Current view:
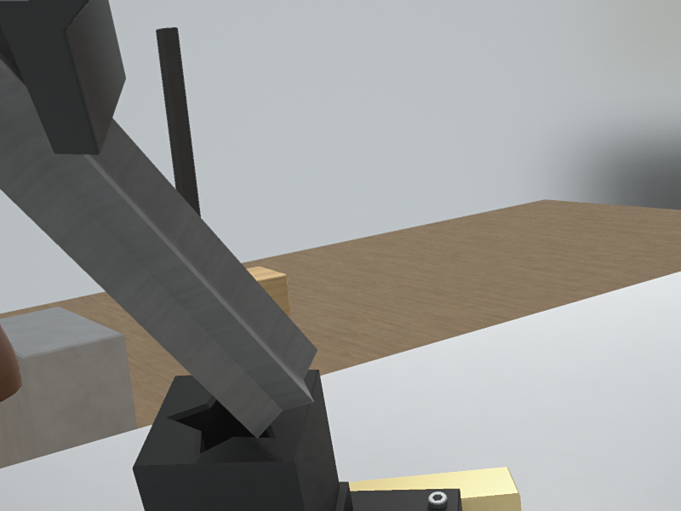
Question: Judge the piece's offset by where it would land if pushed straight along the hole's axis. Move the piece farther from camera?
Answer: Yes
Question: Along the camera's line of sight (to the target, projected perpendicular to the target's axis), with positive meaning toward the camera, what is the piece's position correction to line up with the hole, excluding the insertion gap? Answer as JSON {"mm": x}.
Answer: {"mm": -3.0}
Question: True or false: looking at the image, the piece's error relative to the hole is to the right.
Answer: True
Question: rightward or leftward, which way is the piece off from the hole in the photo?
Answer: rightward
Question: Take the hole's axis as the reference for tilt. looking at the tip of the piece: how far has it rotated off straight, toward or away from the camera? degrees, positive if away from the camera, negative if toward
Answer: +9°
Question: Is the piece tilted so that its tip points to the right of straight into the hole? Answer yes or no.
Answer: yes
